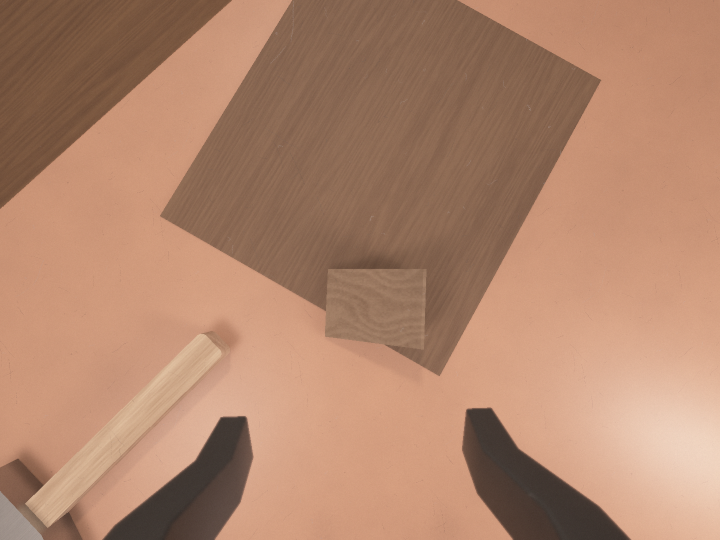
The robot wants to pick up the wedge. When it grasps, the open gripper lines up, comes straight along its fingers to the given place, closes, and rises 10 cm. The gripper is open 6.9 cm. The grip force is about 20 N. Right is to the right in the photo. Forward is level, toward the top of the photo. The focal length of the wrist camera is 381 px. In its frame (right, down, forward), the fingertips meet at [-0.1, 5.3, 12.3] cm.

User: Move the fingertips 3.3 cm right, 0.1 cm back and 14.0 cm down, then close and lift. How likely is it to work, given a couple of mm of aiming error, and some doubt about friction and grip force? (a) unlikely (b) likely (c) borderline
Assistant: a

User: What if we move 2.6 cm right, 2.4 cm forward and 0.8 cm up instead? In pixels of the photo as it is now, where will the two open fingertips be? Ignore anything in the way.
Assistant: [330, 367] and [552, 360]

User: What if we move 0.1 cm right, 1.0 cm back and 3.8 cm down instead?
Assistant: [277, 426] and [441, 421]

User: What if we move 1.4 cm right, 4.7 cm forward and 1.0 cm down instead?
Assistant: [298, 291] and [491, 286]

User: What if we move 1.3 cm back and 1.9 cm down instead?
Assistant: [263, 454] and [449, 447]
